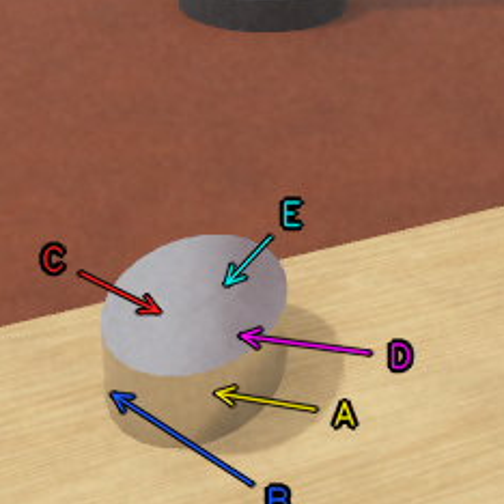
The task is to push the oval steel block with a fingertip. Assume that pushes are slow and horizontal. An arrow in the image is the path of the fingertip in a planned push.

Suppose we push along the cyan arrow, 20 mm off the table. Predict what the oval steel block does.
It slides along with almost no turn.
